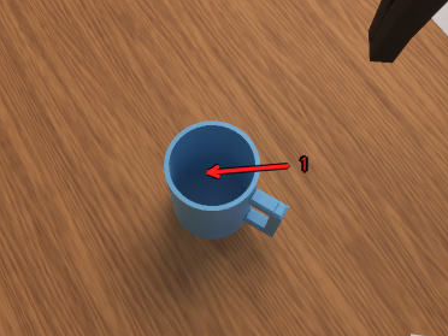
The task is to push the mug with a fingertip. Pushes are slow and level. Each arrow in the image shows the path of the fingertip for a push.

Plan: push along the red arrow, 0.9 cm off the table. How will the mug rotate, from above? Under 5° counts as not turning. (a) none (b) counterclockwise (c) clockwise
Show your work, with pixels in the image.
The push goes from (287, 165) to (208, 172).
In the image, it goes mostly left.
The center of mass is at (218, 190). Projected to the push's height, it's at (218, 201).
The push's line passes above the center of mass.
Pushing left, above the center of mass, turns it counterclockwise.
Answer: b
